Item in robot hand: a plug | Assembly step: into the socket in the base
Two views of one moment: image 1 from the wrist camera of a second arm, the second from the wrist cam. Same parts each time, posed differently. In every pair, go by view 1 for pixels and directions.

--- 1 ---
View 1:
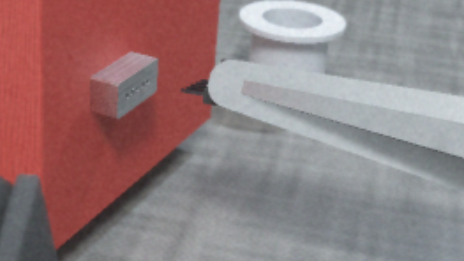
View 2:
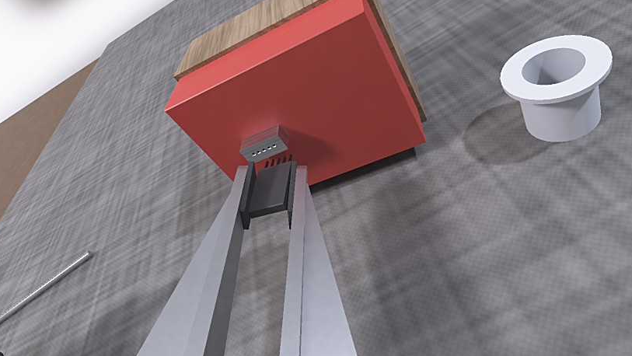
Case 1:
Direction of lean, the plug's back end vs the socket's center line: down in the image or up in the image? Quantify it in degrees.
Up, 5°
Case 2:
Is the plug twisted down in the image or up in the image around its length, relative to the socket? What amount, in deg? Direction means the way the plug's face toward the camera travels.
Up, 7°
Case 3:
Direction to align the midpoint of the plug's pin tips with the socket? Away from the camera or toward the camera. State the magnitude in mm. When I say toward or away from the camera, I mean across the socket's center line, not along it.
Toward, 7.7 mm
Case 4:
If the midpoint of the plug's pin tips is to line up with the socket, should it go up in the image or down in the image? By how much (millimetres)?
Down, 3.7 mm
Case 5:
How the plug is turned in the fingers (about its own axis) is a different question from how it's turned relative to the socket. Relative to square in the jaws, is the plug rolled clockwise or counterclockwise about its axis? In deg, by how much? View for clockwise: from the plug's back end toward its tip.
Counterclockwise, 21°
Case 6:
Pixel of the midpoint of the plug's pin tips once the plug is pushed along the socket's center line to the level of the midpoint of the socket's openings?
[155, 76]

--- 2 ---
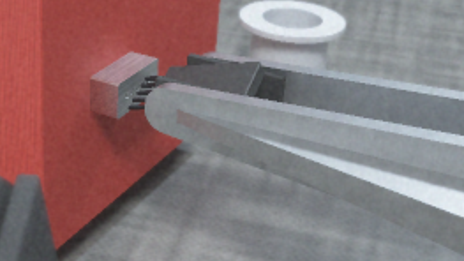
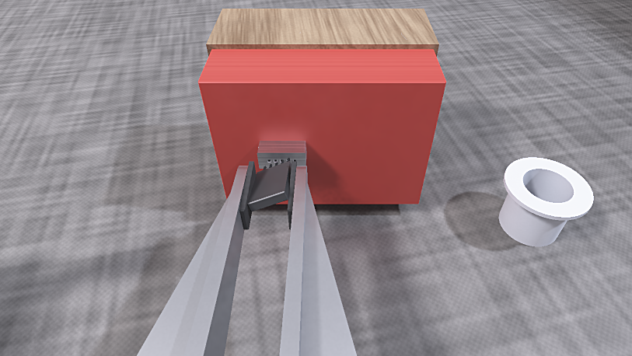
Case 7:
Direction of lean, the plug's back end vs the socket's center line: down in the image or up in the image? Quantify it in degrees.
Up, 15°
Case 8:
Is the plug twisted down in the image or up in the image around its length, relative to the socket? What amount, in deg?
Down, 21°
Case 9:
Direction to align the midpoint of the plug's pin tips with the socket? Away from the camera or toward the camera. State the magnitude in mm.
Away, 1.5 mm
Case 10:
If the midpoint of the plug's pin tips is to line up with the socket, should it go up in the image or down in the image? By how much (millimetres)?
Up, 1.2 mm
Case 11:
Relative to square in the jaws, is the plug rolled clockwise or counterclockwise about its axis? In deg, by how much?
Counterclockwise, 21°
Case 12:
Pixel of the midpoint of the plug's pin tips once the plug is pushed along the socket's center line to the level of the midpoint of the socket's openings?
[134, 92]

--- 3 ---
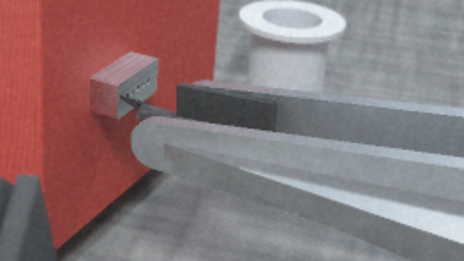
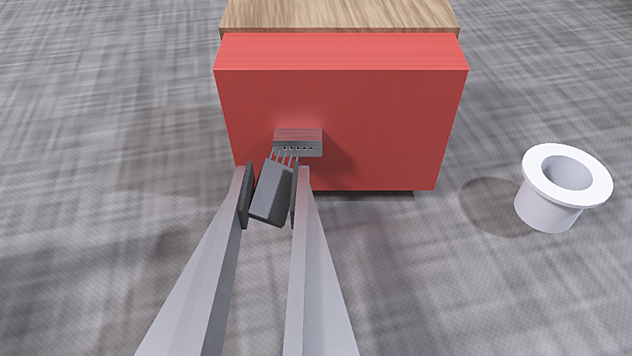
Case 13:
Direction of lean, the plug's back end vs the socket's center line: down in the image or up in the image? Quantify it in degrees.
Down, 16°
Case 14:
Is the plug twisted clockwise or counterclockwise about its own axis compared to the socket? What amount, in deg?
Clockwise, 27°
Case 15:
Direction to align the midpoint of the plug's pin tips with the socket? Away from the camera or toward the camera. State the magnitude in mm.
Away, 3.9 mm
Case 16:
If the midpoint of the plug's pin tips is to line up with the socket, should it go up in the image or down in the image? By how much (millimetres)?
Up, 2.9 mm
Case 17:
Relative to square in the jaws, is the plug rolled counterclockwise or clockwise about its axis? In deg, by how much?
Clockwise, 25°
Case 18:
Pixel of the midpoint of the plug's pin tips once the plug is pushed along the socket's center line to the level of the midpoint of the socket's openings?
[127, 98]
